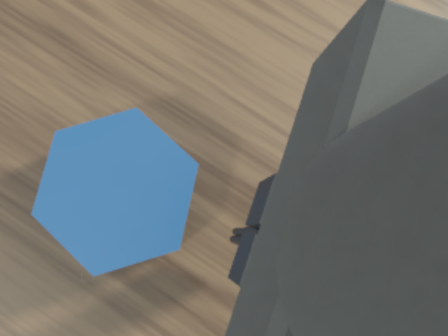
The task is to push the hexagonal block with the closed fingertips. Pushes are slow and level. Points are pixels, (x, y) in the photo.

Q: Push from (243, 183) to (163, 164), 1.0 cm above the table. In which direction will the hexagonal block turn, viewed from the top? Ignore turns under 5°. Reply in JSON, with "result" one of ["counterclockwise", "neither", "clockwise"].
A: {"result": "counterclockwise"}
